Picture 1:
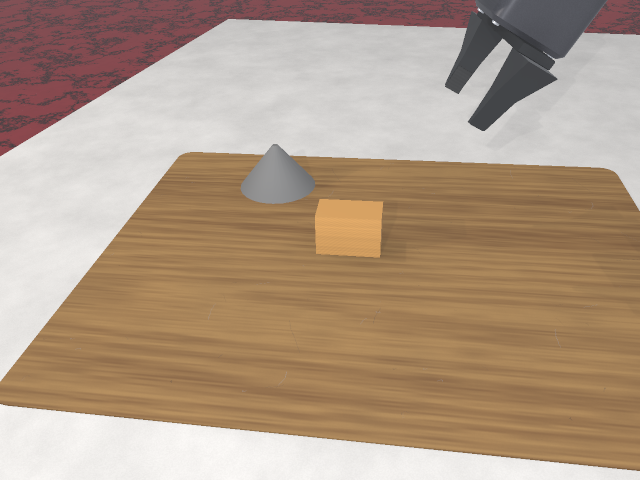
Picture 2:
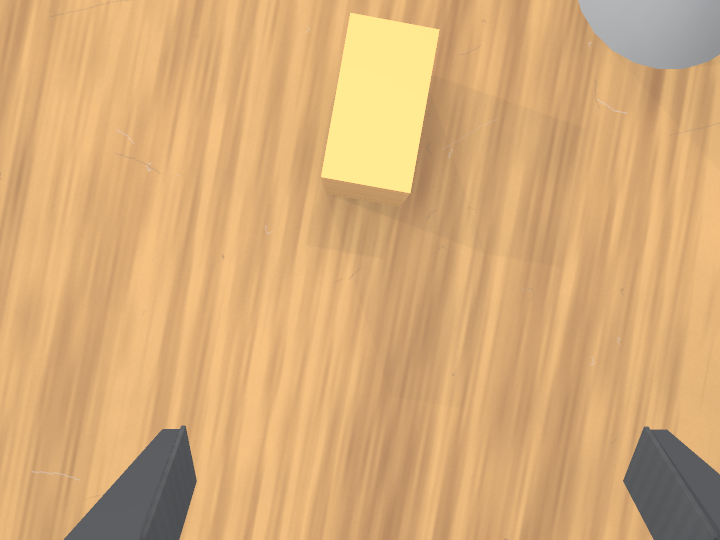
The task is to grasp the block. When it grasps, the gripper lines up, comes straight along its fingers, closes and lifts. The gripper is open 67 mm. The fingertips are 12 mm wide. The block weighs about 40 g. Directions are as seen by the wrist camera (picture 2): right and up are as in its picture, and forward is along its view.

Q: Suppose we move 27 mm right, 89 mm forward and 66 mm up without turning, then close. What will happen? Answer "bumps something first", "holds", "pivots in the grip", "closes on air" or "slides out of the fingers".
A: bumps something first

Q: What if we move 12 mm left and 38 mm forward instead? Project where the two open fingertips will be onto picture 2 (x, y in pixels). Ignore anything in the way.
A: [192, 395] and [493, 395]

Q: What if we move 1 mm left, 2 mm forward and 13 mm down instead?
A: [189, 537] and [622, 536]

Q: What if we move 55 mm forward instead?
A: [260, 379] and [522, 379]
